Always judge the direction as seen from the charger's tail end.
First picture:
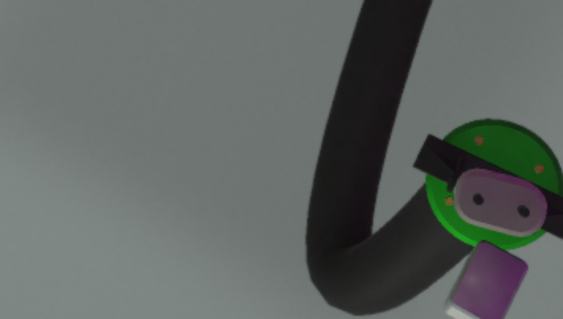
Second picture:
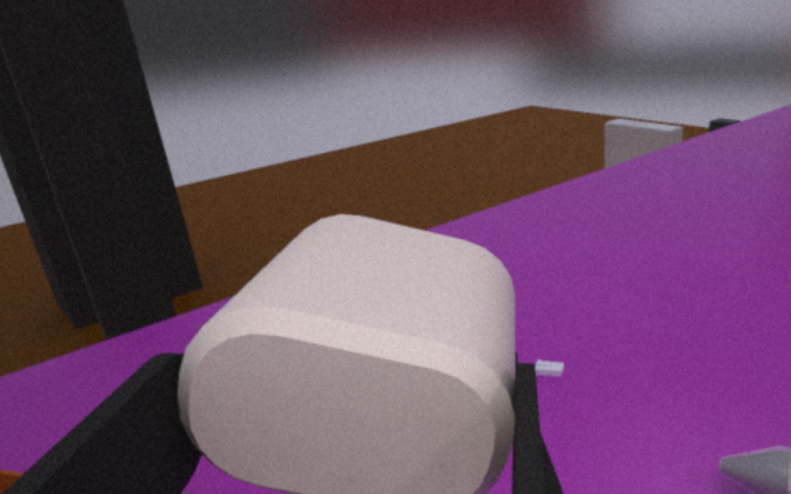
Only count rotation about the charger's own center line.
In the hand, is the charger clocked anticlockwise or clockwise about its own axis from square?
clockwise
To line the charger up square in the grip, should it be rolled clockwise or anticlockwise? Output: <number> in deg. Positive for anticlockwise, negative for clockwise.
12
